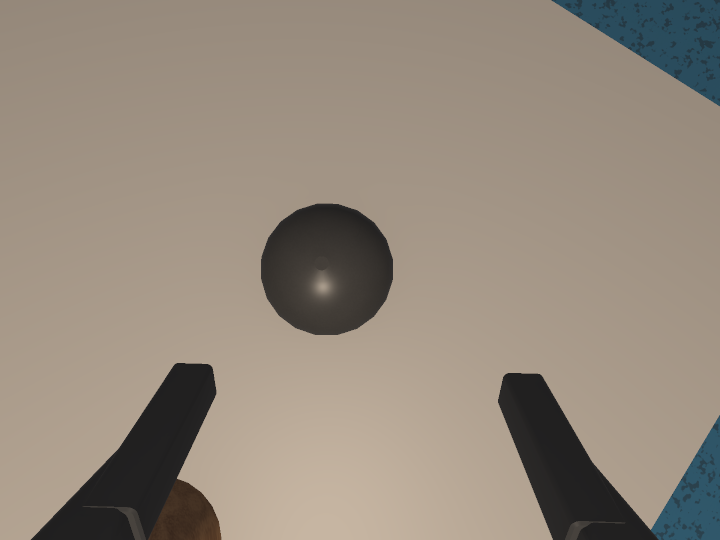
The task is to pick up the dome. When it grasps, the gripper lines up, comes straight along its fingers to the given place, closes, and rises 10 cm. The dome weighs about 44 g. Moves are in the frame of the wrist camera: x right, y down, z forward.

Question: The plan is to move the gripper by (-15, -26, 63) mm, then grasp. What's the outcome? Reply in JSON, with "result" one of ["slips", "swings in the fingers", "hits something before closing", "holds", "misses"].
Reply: {"result": "slips"}
